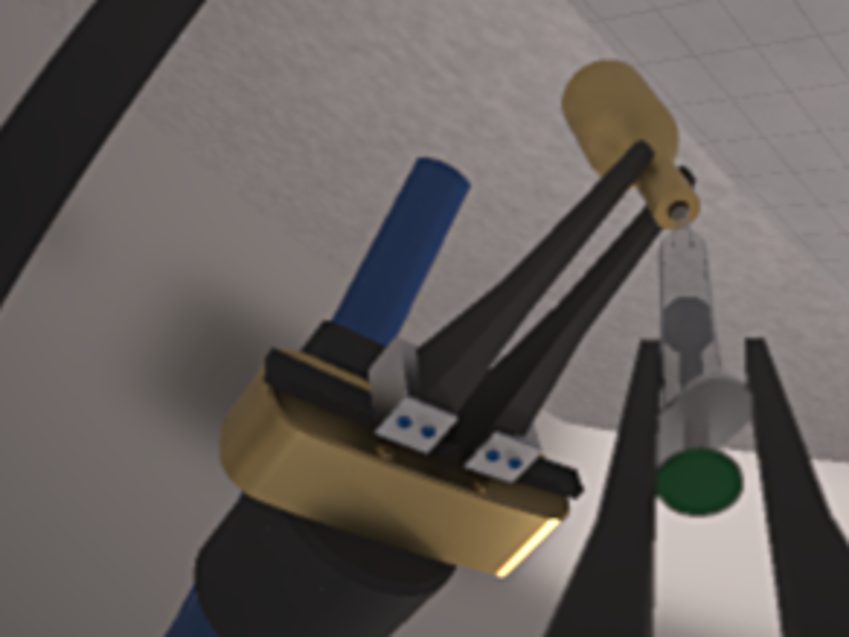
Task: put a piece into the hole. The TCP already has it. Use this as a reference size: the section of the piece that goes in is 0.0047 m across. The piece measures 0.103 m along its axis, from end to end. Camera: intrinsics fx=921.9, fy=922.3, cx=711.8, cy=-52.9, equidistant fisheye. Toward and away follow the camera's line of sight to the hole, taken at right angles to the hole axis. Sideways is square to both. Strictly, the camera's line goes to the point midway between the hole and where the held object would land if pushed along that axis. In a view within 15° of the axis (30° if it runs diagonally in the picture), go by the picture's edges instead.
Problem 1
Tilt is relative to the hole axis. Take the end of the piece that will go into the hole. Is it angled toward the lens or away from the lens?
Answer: Away from the lens
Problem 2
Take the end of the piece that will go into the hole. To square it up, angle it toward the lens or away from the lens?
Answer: Toward the lens
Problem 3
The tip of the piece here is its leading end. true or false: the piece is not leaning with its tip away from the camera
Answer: false
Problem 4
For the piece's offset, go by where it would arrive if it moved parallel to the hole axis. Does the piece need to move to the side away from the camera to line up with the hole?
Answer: Yes
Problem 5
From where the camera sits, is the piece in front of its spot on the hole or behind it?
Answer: in front
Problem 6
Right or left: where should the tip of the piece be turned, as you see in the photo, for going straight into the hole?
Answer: left
